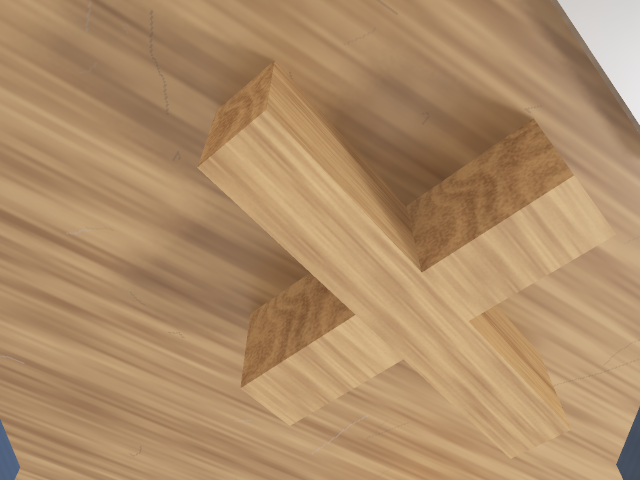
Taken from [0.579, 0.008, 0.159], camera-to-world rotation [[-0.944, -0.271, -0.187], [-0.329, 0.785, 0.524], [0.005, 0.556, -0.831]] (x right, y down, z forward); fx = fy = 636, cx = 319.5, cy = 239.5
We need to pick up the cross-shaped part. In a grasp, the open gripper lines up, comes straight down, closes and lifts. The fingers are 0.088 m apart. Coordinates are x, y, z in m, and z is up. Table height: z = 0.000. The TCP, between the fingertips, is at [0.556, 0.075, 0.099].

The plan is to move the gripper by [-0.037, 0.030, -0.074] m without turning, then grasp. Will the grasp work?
Yes
